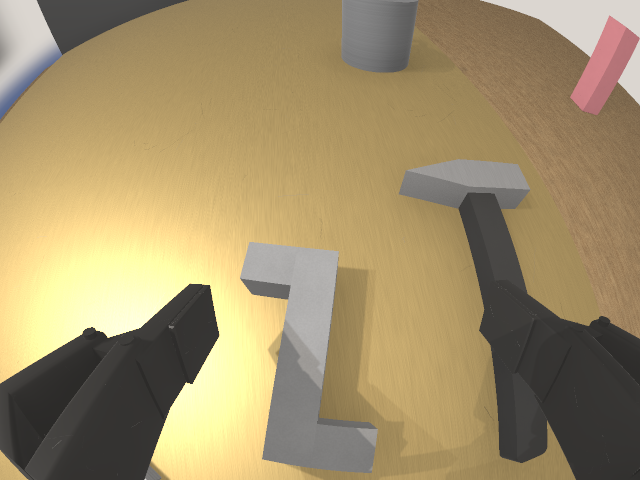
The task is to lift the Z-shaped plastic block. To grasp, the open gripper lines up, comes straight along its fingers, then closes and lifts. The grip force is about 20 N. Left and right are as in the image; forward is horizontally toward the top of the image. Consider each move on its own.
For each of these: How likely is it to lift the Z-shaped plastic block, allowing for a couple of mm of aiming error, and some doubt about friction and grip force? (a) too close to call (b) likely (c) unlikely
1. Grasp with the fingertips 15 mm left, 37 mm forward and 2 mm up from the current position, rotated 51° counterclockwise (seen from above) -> c
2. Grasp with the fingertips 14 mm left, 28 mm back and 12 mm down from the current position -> a
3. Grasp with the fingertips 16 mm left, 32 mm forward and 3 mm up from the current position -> c
